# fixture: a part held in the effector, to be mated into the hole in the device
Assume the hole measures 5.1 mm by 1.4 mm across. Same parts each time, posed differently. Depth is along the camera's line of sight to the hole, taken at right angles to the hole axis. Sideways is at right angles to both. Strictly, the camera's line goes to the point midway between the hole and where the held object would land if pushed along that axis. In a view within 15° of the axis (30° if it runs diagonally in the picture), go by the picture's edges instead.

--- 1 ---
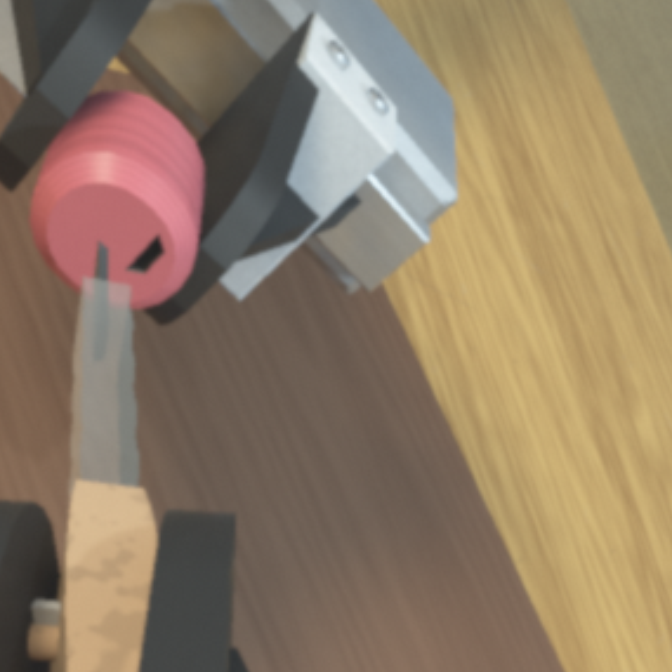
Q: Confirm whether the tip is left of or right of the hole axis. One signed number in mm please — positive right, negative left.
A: -4.6

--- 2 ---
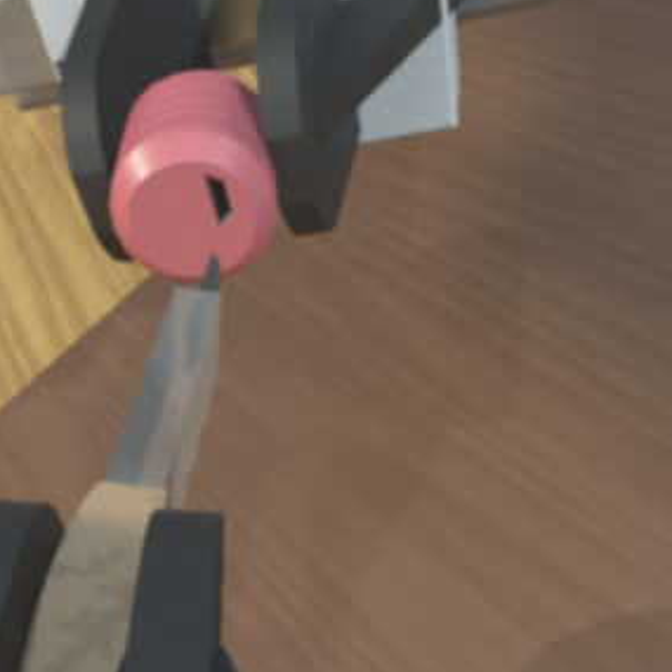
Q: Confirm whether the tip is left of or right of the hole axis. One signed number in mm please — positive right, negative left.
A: 0.3

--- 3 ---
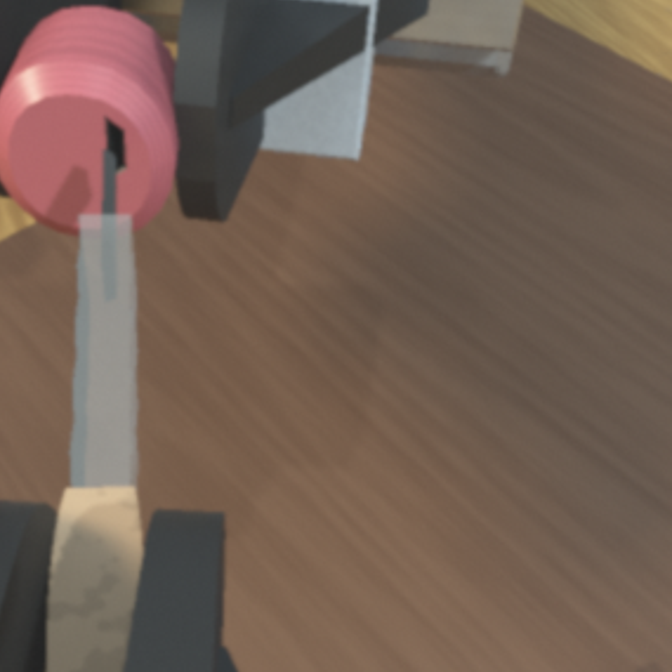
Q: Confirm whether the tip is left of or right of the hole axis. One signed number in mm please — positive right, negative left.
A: 0.0

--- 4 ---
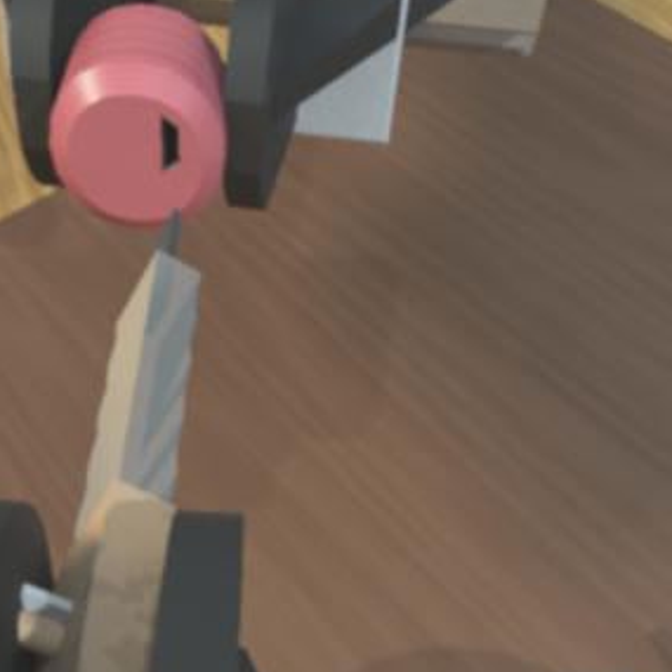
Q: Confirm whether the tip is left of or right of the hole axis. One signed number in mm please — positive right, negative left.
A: 1.2
